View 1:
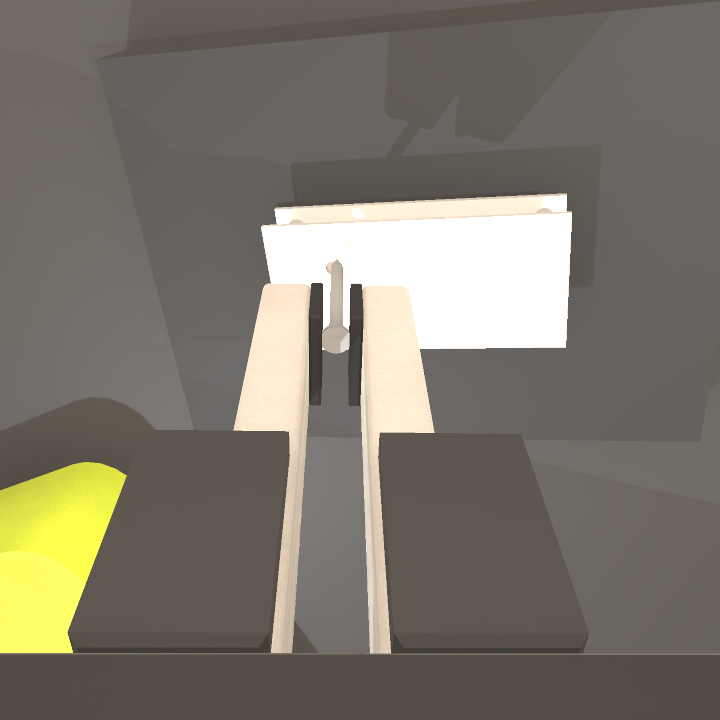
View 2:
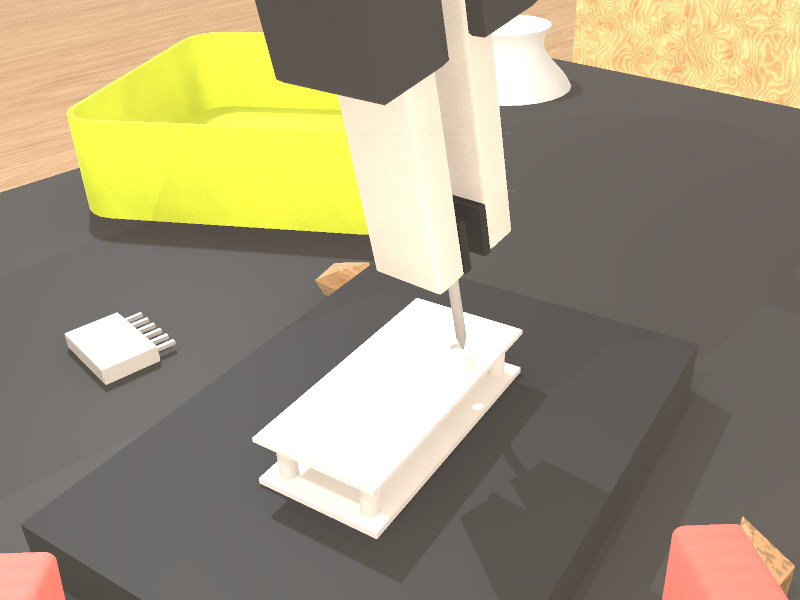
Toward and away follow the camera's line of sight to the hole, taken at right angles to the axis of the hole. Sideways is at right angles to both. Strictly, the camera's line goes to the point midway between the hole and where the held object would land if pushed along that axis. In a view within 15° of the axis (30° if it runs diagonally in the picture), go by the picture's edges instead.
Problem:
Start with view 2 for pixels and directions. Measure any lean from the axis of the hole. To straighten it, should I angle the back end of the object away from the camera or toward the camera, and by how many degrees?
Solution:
Away from the camera, 8 degrees

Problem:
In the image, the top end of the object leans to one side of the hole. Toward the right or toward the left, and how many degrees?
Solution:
Toward the left, 7°

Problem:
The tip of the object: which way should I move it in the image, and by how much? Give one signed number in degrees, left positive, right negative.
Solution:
7°

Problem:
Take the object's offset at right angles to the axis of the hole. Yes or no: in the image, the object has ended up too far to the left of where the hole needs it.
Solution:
No

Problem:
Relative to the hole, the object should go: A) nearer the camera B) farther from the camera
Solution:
B

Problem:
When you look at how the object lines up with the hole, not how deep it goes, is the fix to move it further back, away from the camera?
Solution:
Yes

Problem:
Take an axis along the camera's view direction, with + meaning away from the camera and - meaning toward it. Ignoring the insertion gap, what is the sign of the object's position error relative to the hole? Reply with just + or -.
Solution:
-
